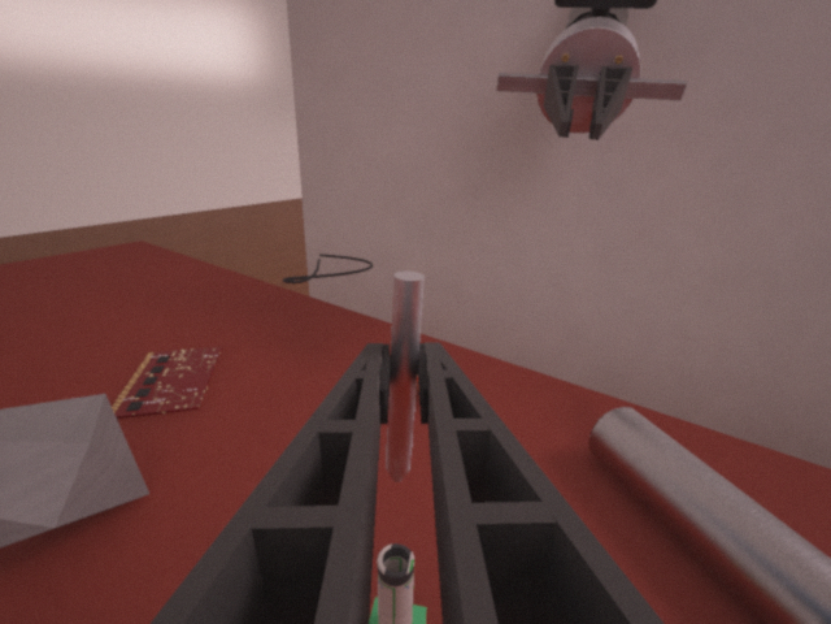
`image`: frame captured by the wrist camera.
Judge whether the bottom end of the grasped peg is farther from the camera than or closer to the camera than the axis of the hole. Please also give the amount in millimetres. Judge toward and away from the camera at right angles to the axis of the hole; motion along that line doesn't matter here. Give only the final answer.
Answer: 6 mm farther
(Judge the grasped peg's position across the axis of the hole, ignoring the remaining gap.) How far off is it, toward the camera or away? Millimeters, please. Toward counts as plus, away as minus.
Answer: -6 mm
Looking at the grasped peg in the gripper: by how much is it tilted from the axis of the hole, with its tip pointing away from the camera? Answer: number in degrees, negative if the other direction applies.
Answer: 0
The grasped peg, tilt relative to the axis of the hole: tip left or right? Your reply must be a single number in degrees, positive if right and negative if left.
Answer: -2
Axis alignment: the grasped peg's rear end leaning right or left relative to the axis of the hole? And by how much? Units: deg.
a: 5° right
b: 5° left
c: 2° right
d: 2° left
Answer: c
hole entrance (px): (395, 559)
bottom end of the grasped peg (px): (397, 477)
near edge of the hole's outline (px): (395, 572)
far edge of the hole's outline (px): (395, 547)
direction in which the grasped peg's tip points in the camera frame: [-0.06, 0.92, 0.39]
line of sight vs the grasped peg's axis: 45°
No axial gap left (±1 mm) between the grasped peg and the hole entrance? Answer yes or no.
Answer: no
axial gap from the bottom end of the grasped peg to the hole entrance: 25 mm
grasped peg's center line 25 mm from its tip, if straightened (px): (398, 403)
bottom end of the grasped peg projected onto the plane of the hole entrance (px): (396, 540)
